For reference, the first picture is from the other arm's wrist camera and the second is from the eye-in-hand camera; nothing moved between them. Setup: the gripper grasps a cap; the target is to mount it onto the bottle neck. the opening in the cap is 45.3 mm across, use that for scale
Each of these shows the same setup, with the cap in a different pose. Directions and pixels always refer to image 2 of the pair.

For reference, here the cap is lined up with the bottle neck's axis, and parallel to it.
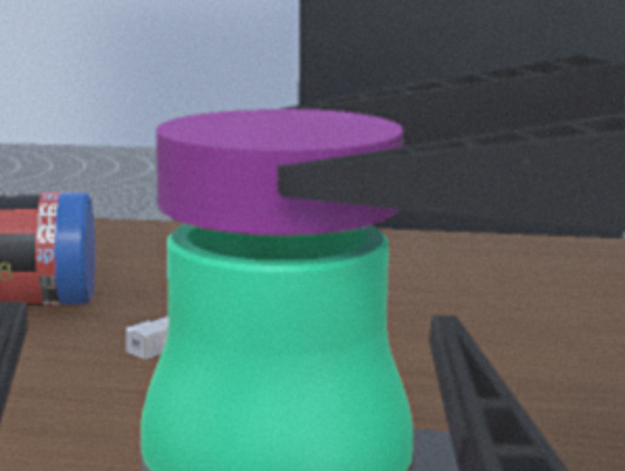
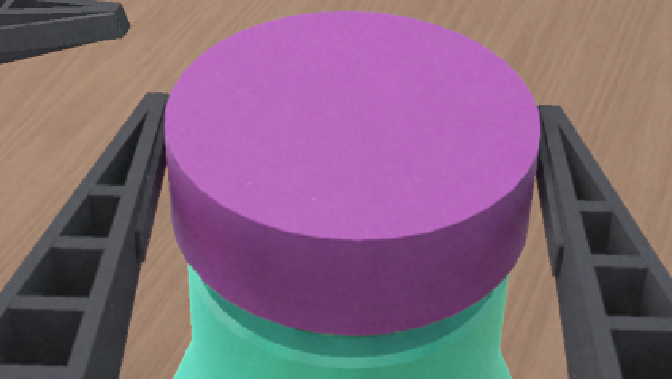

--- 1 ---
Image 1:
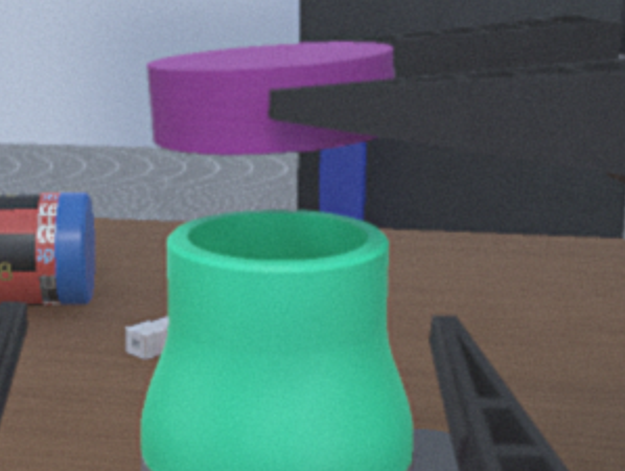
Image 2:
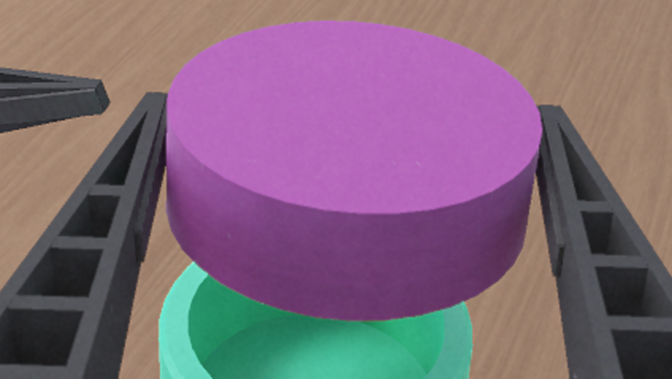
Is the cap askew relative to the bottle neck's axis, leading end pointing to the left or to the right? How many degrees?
1 degree left
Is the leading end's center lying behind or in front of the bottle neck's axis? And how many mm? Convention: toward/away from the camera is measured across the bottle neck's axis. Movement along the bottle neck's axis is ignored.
0.2 mm behind
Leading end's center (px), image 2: (346, 203)
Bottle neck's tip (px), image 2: (316, 317)
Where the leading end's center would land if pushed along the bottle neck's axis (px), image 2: (340, 318)
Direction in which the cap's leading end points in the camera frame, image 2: [-0.06, 0.91, 0.41]

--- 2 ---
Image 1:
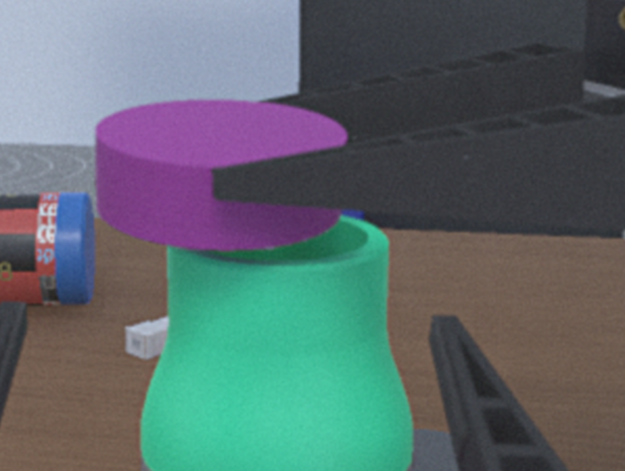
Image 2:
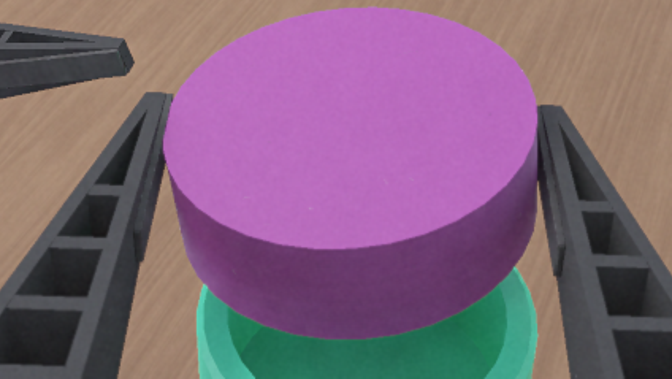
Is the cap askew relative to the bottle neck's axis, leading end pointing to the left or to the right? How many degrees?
6 degrees right
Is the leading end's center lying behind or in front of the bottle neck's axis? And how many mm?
12.2 mm behind
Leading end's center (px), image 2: (357, 201)
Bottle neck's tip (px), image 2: (366, 307)
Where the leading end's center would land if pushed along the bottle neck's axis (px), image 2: (356, 239)
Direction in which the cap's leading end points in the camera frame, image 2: [0.09, 0.84, 0.54]
